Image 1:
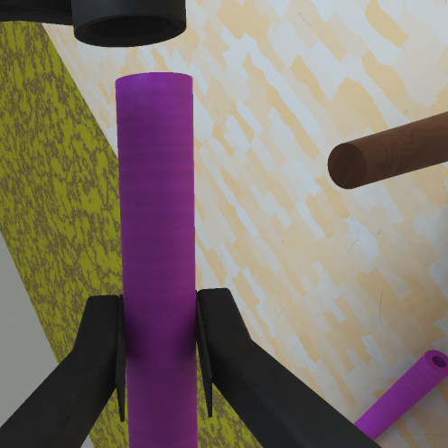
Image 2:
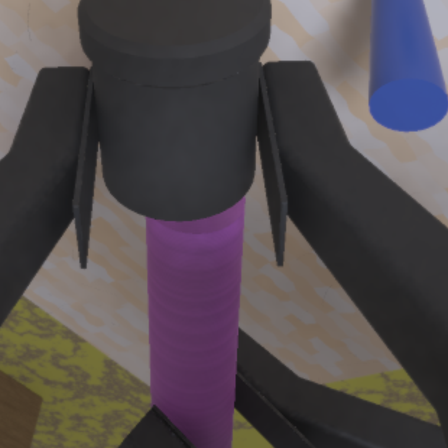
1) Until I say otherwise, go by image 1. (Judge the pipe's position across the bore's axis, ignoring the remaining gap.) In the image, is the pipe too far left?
No

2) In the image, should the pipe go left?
Yes

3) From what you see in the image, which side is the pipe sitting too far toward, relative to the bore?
The right

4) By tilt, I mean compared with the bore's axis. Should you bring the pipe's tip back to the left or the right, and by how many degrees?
The left, 2°

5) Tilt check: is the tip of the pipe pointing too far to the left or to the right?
right
